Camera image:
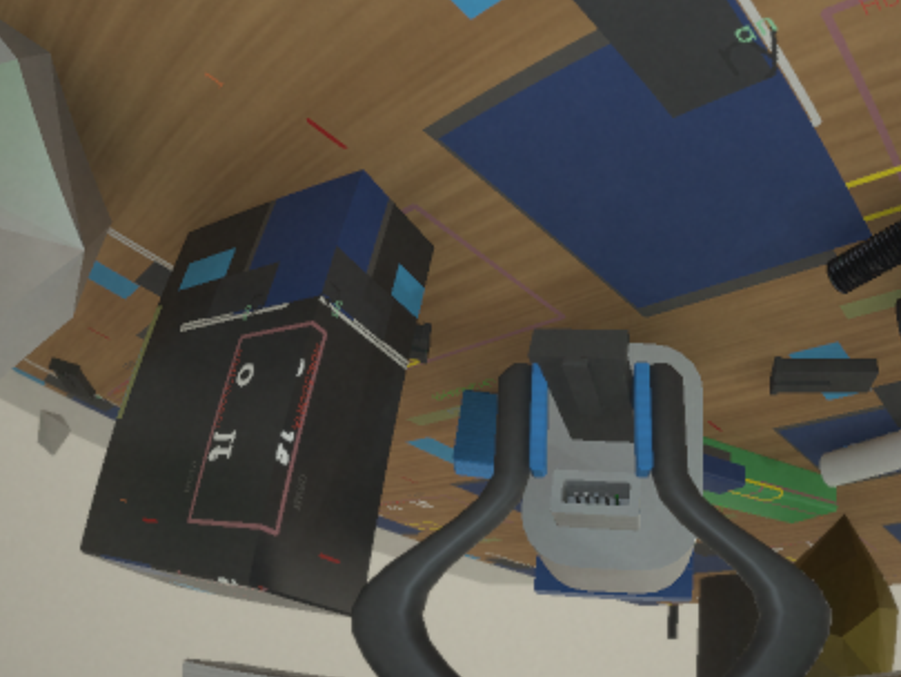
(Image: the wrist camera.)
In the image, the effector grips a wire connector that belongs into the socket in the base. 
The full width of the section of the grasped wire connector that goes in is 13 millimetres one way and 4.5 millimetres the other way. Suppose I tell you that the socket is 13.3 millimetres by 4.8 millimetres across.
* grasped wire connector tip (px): x=607, y=431
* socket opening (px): x=595, y=492
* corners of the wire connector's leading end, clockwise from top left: x=574, y=418, x=643, y=421, x=641, y=443, x=570, y=440
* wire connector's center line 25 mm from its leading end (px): x=582, y=357
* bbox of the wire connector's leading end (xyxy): [570, 418, 643, 443]
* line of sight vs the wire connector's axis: 28°
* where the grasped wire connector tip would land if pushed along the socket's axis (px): x=609, y=454

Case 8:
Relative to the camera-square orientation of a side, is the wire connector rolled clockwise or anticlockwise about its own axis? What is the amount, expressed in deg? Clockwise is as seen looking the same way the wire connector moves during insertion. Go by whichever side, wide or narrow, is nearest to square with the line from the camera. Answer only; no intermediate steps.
clockwise, 24°

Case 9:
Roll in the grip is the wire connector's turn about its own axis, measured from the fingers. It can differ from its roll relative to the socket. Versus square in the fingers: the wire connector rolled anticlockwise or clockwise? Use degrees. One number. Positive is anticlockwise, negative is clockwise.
-8

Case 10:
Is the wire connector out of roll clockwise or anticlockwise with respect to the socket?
clockwise

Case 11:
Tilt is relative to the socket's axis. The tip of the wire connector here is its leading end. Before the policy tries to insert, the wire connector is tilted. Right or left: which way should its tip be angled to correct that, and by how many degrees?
Left, 6 degrees

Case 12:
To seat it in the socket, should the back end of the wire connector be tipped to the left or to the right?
right

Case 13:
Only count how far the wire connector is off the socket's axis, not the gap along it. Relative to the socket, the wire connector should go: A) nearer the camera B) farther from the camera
A

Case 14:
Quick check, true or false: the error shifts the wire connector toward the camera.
False

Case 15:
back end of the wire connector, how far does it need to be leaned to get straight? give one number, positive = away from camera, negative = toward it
-6°

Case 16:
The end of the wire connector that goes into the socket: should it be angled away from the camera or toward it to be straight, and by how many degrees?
Away from the camera, 6°
